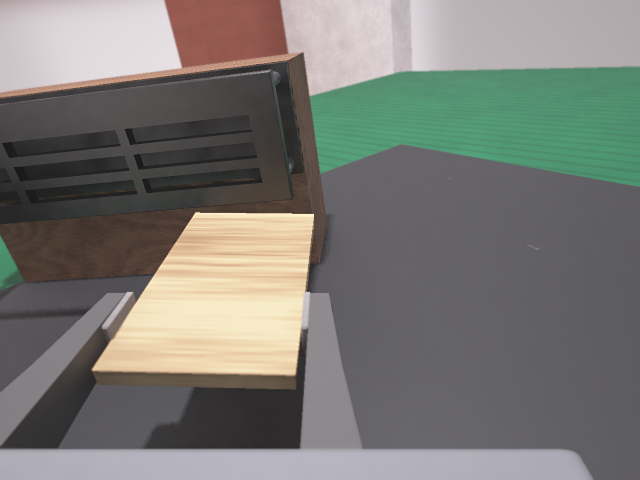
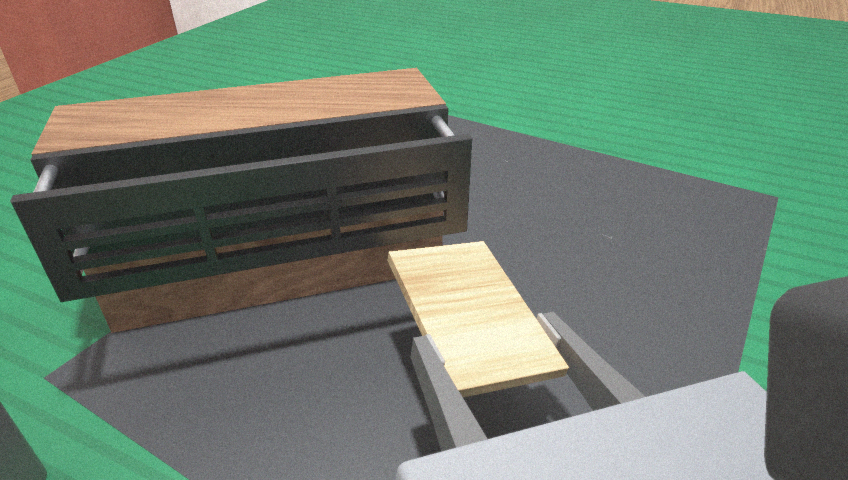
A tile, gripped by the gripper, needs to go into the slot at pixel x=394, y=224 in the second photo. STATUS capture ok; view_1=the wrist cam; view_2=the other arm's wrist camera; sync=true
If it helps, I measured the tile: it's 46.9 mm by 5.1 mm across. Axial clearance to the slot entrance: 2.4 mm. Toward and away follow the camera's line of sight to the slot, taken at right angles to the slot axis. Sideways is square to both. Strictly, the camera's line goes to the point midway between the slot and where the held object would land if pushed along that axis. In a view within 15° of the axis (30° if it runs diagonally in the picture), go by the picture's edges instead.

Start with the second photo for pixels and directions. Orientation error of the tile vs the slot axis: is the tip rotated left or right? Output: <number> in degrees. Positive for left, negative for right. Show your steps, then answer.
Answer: Tip at (436, 250)
50 mm back along its center line: (480, 327)
If it were straight, that would be at (475, 323)
The difference has a component of 3.2 px right
At about 2.52 px/mm, that's 3.2 / 2.52 = 1.3 mm
Its rear end leans asin(1.3 / 50) = 1° that way, so its tip points left
Answer: 1
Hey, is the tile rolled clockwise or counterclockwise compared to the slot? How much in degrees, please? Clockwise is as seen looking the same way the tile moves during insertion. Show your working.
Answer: Across its tip, its midline runs from (387, 255) to (482, 245)
Matched to the slot, that would run from (387, 260) to (483, 240)
So it's rolled about 7° clockwise
Answer: 7° clockwise
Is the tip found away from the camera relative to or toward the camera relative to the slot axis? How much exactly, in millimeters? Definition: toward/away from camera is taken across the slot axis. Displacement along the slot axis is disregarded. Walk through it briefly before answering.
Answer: The second photo: tip at (436, 250), slot at (394, 224)
The first photo: tip at (255, 218), slot at (201, 180)
Let g be the gap along the axis, d the offset away from the second photo's camera, and s the offset to the right in the second photo
s ≈ 11.6 mm
In the second photo it looks 19.1 mm out along the axis: 0.6 g + 0.8 d - 0.03 s = 19.1
In the first photo it looks 24.6 mm across the axis (down is positive): 0.97 d + 0.25 s = 24.6
Solving: g = 2.6 mm, d = 22.4 mm
Answer: 22.4 mm away
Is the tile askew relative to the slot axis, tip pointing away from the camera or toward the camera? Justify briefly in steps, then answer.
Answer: Tip at (436, 250)
50 mm back along its center line: (480, 327)
If it were straight, that would be at (475, 323)
The difference has a component of 5.6 px away from the camera
At about 1.67 px/mm, that's 5.6 / 1.67 = 3.4 mm
Its rear end leans asin(3.4 / 50) = 4° that way, so its tip points toward the camera
Answer: Toward
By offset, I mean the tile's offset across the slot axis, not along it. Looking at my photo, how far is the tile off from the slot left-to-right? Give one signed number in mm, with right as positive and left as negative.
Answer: +11.6 mm
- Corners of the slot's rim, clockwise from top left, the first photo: (141, 178), (259, 167), (262, 182), (146, 193)
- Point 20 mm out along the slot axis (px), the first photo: (181, 200)
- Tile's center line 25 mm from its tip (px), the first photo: (242, 253)
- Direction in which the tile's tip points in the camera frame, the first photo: [0.03, -0.50, 0.87]
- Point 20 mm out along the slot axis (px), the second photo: (406, 250)
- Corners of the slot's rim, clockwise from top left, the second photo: (340, 227), (446, 209), (446, 220), (341, 238)
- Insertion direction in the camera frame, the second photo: [-0.28, -0.58, 0.77]
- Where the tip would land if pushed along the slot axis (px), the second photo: (434, 247)
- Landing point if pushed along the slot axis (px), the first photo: (256, 216)
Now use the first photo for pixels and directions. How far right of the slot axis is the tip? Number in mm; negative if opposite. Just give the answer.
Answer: 20.7
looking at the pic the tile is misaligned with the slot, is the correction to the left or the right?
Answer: to the left
